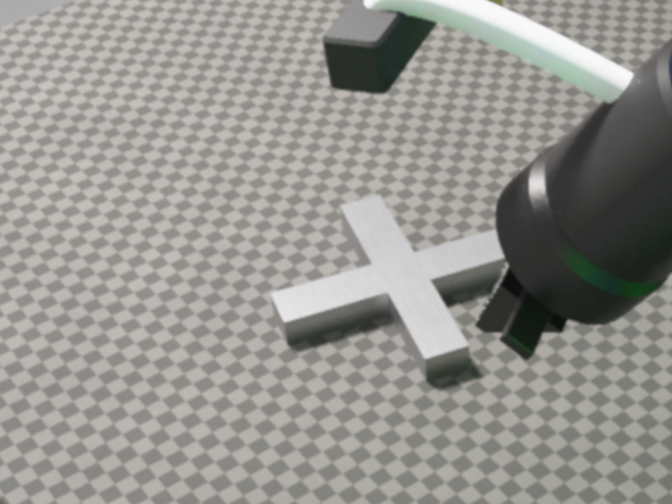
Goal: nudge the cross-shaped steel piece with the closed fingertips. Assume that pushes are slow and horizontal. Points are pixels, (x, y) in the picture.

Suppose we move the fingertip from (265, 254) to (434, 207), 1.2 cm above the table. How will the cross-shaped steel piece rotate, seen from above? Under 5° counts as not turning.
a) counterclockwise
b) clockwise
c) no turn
b
